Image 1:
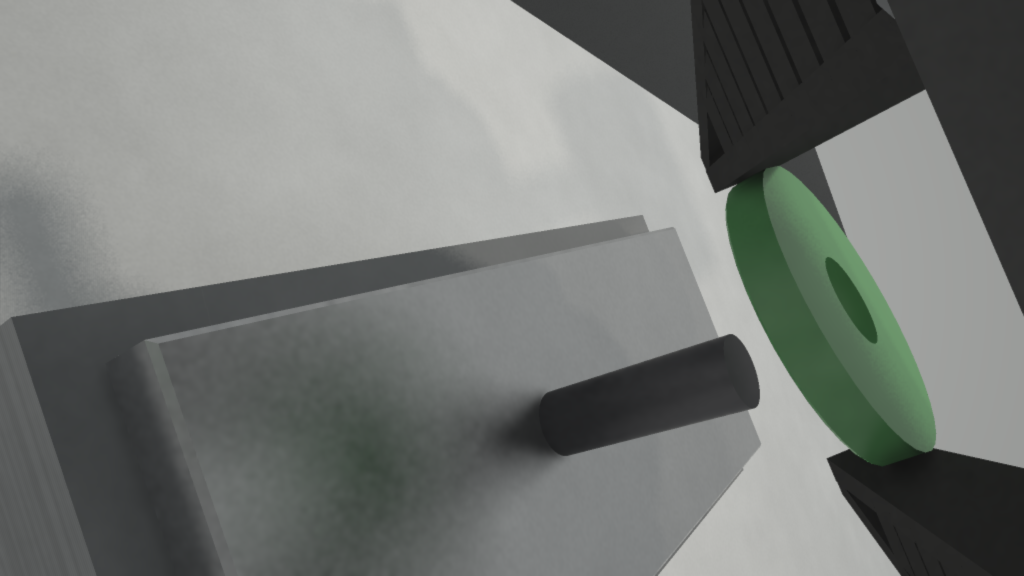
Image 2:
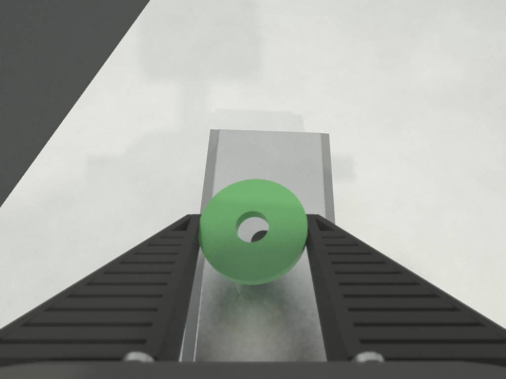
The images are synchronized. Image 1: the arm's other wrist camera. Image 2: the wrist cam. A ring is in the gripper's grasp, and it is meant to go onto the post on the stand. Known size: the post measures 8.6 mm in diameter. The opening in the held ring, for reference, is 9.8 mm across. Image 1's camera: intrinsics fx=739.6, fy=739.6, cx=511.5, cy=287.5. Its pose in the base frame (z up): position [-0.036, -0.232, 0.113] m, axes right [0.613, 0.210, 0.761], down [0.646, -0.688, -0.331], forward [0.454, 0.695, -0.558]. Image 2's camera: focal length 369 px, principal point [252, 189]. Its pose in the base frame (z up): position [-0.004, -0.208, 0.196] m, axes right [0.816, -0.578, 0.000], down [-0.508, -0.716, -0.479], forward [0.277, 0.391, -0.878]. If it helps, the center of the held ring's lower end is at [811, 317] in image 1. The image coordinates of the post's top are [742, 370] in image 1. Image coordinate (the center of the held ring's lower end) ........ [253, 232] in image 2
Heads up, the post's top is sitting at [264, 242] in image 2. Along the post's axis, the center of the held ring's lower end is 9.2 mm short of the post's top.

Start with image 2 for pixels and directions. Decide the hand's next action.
Tilt the ring's rear end 8° to the right, pivoting on its leading end. Shift the ring 3.3 mm to the right. Then push it straight on.

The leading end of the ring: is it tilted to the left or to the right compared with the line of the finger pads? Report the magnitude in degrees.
Right, 8°
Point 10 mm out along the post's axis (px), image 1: [832, 344]
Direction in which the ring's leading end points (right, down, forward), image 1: [-0.71, 0.45, 0.54]
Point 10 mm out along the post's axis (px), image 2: [265, 230]
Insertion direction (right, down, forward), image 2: [0.00, 0.48, 0.88]
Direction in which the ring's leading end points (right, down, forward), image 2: [0.13, 0.48, 0.87]
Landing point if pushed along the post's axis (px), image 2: [253, 242]
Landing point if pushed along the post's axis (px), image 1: [730, 343]

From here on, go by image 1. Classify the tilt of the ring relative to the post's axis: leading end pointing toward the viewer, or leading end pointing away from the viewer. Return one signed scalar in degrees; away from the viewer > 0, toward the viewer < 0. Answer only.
+1
